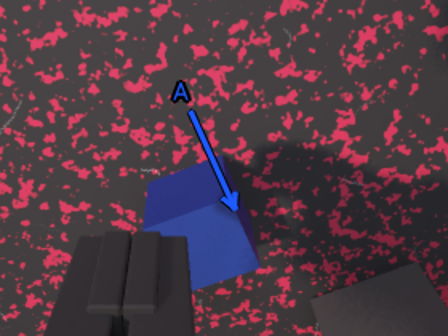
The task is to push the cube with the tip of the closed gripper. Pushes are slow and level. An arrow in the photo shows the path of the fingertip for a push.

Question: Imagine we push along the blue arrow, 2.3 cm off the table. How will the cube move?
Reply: It slides, and turns clockwise by about 35° (seen from above).
